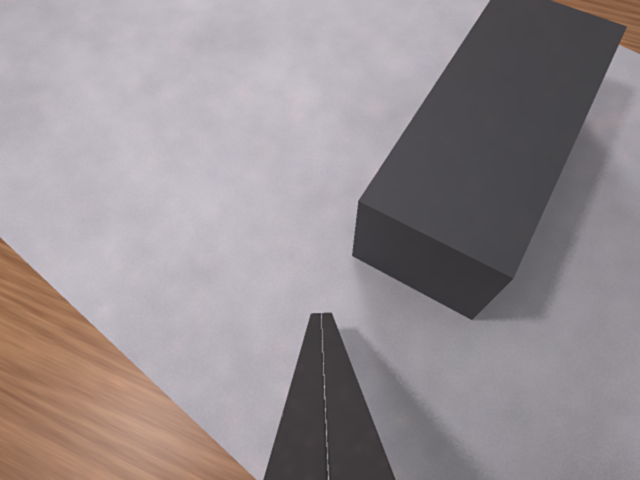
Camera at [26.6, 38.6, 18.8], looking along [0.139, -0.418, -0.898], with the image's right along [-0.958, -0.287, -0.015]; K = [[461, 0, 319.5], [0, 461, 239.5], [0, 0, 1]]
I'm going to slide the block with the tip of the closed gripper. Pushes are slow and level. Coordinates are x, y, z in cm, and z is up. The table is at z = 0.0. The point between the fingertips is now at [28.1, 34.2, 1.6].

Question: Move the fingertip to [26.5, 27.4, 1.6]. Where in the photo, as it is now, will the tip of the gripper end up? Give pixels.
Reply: [403, 192]

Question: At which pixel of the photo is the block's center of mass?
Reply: [487, 143]

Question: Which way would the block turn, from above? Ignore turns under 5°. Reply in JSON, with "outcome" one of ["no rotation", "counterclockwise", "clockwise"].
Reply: {"outcome": "clockwise"}

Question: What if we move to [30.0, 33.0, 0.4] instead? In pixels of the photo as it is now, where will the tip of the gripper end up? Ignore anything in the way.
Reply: [287, 298]

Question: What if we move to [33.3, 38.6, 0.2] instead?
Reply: [159, 408]

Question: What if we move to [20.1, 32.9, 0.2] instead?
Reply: [526, 363]

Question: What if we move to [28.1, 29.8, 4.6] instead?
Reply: [355, 193]

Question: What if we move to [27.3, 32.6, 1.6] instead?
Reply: [355, 296]
